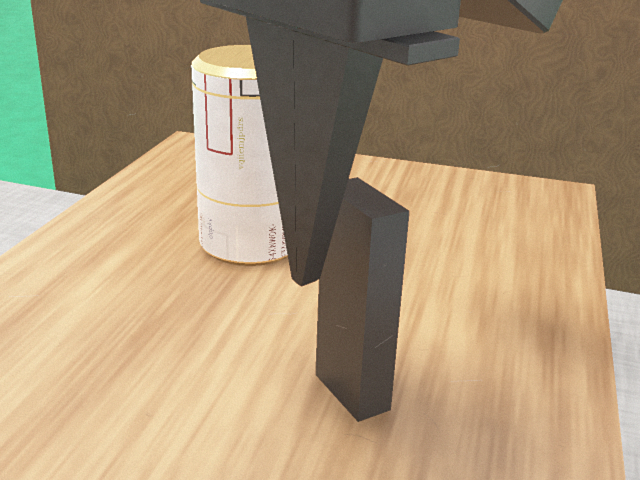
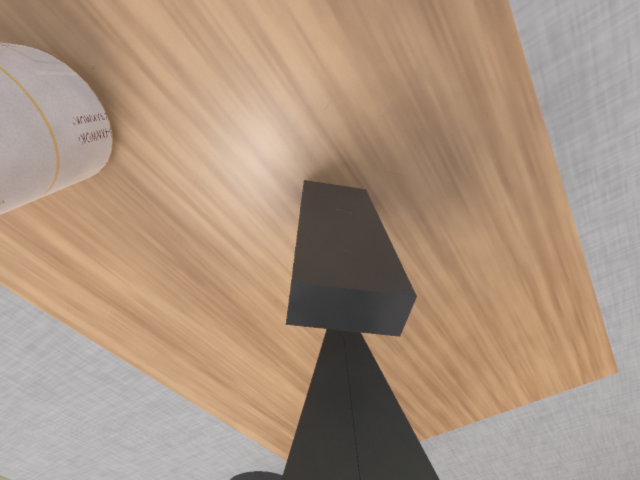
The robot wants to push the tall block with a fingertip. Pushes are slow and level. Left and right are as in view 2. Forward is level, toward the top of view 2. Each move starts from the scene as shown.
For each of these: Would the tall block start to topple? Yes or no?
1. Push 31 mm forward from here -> Yes
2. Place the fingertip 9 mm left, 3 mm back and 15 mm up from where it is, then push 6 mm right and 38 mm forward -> Yes
